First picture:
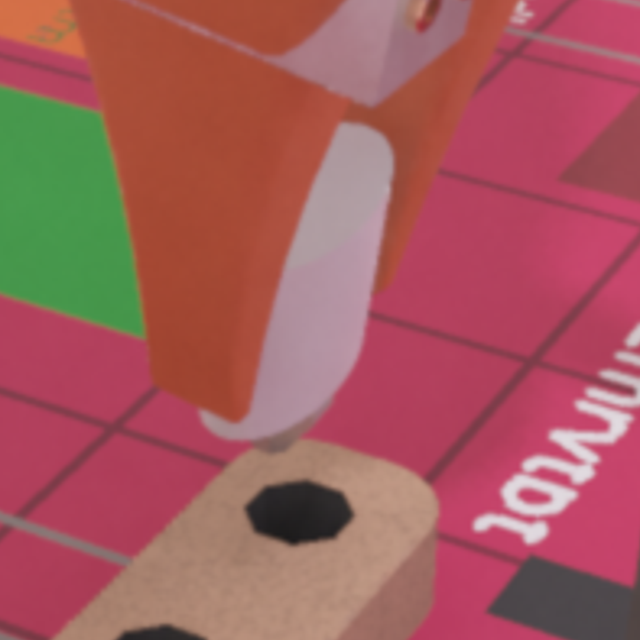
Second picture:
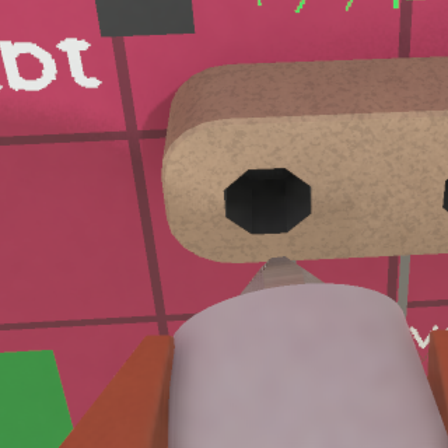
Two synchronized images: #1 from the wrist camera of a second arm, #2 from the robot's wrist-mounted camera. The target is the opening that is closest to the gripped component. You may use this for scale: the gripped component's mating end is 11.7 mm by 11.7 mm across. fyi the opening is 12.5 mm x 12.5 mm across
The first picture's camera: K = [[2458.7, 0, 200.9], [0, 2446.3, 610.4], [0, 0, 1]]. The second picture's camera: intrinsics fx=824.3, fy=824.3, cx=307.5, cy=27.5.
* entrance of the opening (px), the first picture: (299, 512)
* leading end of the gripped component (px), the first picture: (270, 439)
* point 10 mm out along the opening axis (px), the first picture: (300, 443)
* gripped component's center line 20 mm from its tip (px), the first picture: (290, 310)
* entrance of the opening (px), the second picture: (268, 202)
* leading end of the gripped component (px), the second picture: (278, 271)
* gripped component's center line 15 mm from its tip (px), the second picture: (291, 350)
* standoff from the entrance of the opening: 10 mm
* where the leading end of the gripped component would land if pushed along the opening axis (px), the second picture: (277, 218)
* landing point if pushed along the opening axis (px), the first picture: (270, 509)
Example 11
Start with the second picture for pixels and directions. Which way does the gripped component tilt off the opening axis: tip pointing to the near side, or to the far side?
far side
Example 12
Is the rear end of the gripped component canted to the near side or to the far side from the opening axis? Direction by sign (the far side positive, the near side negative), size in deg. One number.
-10
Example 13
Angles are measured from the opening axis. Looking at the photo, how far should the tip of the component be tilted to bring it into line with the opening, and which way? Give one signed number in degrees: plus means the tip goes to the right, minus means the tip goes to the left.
5°
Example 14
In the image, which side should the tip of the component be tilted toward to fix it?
Right
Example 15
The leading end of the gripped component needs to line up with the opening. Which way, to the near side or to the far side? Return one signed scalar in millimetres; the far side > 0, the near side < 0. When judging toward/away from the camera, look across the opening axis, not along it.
-3
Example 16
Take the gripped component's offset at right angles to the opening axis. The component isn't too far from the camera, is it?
Yes, it is.
